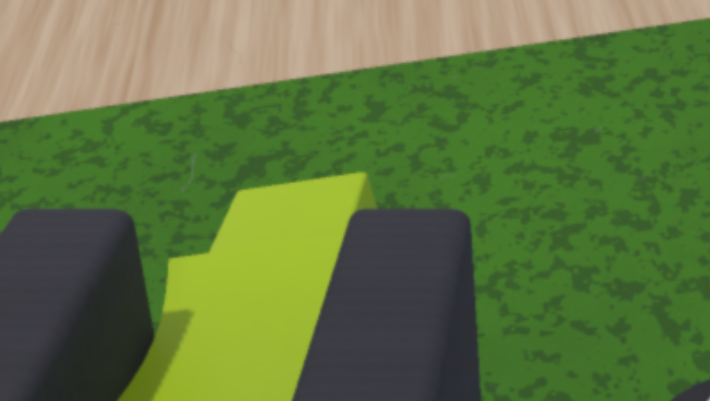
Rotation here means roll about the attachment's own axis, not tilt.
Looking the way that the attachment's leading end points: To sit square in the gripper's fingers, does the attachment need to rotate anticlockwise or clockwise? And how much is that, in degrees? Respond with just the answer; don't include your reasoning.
clockwise, 10°
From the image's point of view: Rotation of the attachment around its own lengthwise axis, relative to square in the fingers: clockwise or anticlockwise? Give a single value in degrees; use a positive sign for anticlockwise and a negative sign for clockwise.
+10
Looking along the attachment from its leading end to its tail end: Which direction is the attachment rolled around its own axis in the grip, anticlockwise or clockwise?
clockwise
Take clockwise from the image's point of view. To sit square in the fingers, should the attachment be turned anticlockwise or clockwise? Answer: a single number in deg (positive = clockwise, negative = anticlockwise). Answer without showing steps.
+10
